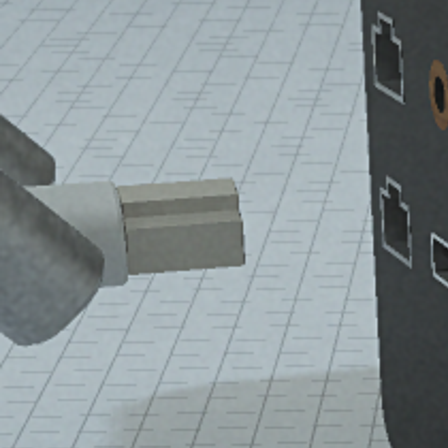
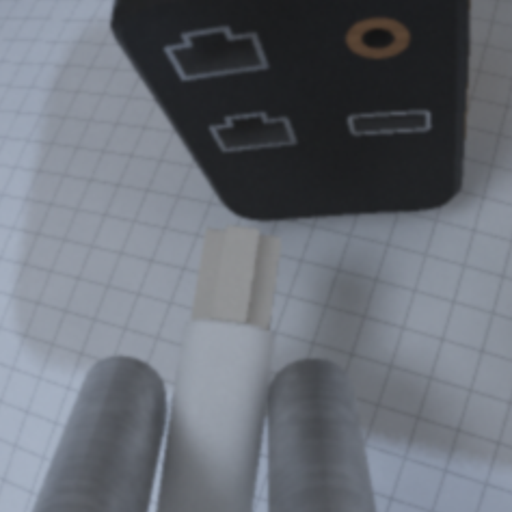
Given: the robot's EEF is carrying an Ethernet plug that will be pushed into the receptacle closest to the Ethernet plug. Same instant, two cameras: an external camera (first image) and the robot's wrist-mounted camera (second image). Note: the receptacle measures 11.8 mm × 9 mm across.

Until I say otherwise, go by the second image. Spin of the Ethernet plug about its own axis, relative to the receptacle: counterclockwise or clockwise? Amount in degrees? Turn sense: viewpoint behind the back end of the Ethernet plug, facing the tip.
13 deg clockwise
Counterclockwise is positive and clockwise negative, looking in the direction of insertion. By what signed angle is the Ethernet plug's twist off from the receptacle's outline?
-13°
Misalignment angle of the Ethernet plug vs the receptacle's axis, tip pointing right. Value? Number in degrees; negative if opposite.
+7
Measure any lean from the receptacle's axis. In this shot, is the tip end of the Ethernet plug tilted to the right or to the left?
It's tilted to the right.
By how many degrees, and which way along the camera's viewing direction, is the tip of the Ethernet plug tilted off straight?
3° toward the camera
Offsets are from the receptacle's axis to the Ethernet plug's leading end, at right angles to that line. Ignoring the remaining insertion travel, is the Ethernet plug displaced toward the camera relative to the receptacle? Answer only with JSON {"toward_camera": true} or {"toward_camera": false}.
{"toward_camera": true}
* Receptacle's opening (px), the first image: [396, 227]
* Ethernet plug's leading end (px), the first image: [238, 223]
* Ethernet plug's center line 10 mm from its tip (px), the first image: [160, 229]
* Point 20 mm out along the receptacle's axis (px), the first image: [248, 240]
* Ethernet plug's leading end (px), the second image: [244, 239]
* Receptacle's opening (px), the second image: [253, 134]
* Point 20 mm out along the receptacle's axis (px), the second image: [251, 239]
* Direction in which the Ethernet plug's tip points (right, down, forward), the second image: [0.13, -0.98, 0.13]
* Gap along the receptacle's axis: 21 mm
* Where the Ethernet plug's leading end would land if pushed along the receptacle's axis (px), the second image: [247, 128]
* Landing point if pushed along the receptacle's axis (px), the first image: [394, 209]
